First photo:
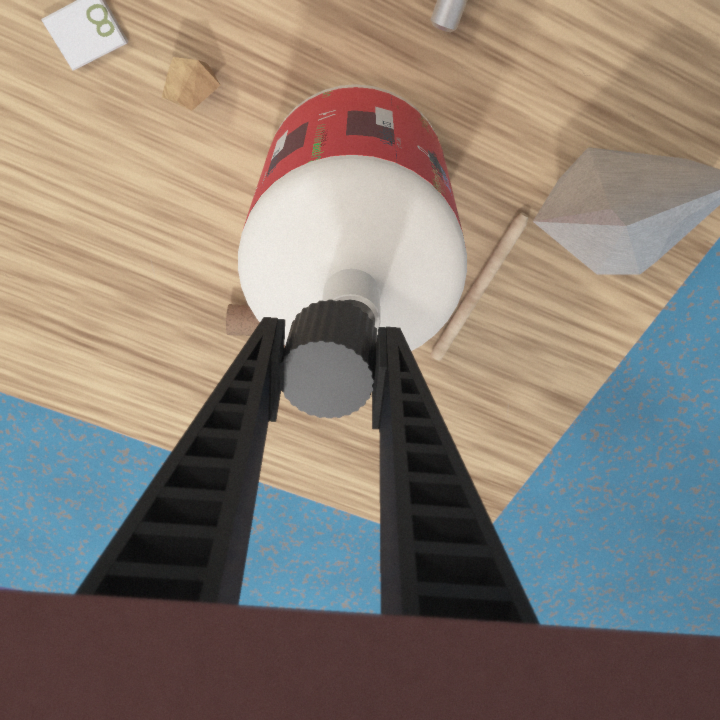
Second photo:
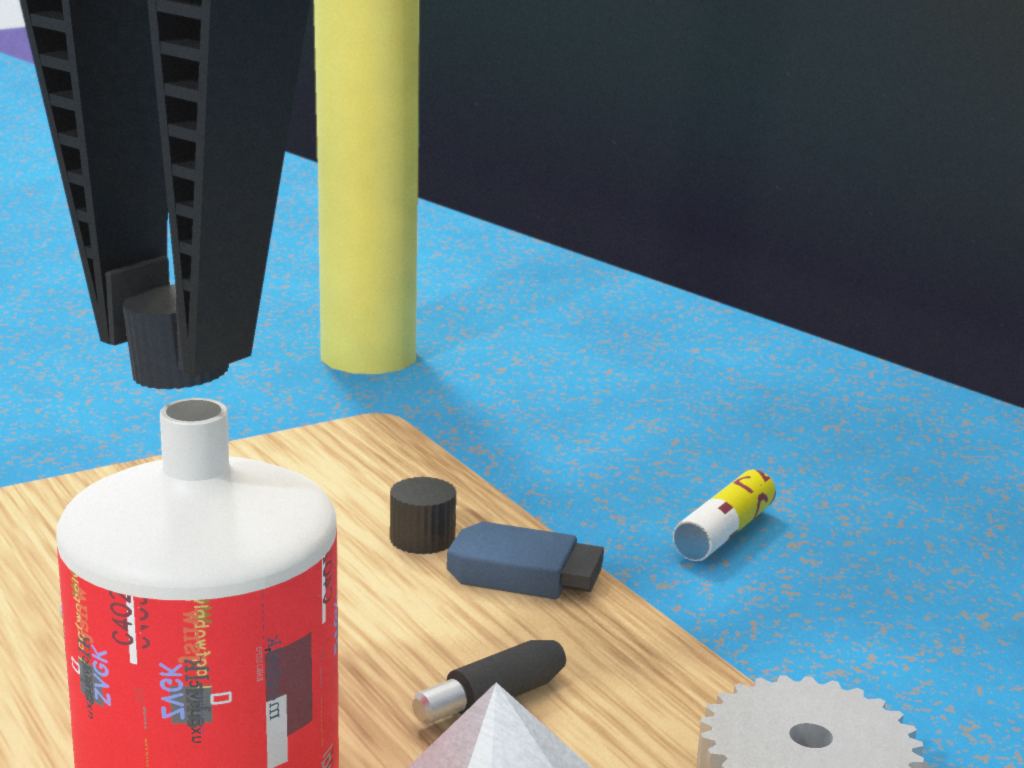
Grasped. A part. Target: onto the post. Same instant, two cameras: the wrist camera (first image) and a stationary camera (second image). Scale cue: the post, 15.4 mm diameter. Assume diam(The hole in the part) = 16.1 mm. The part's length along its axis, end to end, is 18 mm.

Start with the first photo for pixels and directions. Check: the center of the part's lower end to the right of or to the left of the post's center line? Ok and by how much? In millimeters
4 mm left
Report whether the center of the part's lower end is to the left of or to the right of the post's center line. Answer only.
left
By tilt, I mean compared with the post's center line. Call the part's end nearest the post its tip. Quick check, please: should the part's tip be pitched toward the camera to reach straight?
No
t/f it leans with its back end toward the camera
false
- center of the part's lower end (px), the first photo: [334, 337]
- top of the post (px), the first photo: [350, 321]
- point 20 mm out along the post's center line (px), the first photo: [348, 365]
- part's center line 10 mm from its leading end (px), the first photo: [329, 361]
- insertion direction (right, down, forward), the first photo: [0.01, -0.55, 0.83]
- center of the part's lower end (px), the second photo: [181, 371]
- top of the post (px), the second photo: [193, 410]
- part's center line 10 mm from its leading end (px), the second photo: [175, 330]
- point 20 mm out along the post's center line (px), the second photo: [190, 329]
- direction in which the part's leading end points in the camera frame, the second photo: [0.05, 0.93, 0.37]
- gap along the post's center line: 9 mm
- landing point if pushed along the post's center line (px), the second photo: [182, 406]
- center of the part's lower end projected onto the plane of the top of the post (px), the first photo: [335, 320]
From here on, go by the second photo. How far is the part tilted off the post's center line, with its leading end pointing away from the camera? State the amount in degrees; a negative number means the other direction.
-1.7
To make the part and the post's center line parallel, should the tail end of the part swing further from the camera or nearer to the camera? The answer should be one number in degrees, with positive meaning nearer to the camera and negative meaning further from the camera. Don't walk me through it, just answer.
1.7
